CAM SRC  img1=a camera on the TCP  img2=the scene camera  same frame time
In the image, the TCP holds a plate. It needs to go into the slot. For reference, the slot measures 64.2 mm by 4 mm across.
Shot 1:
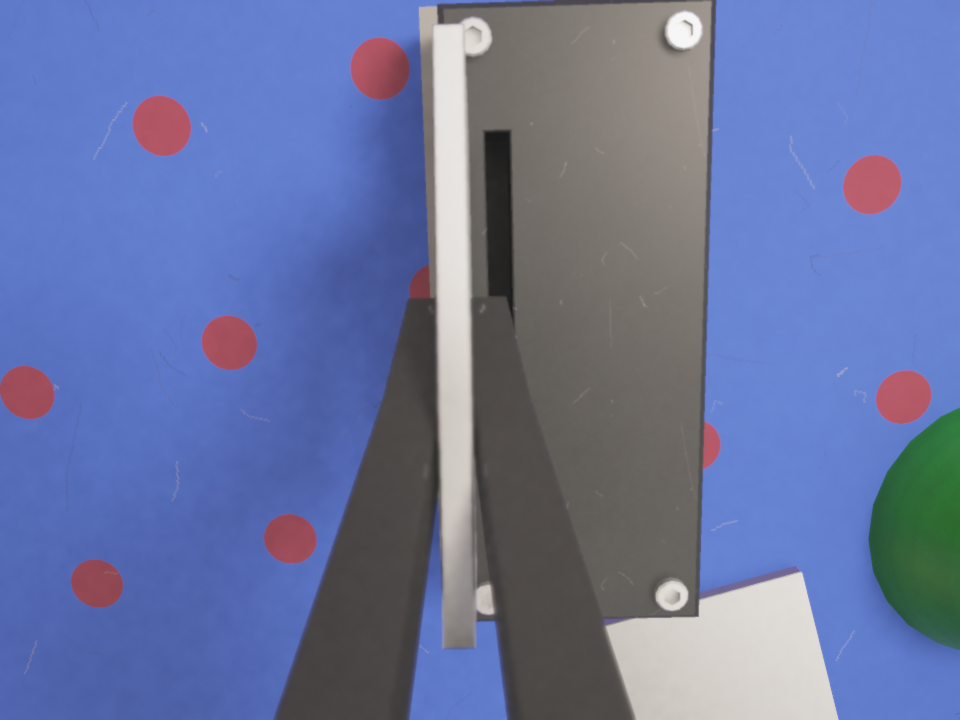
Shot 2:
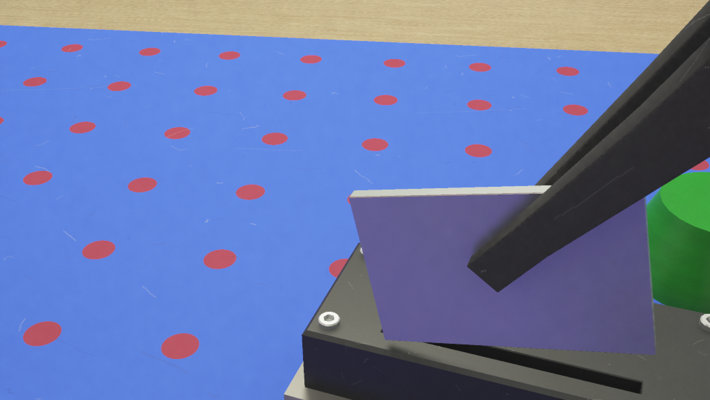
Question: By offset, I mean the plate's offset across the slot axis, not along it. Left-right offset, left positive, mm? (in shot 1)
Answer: 6.2 mm

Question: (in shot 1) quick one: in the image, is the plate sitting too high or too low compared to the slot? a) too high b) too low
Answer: b

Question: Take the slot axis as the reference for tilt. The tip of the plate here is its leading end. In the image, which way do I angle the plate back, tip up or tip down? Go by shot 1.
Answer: Tip up

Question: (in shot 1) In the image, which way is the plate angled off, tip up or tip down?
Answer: Tip down

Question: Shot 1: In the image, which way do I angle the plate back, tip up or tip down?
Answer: Tip up
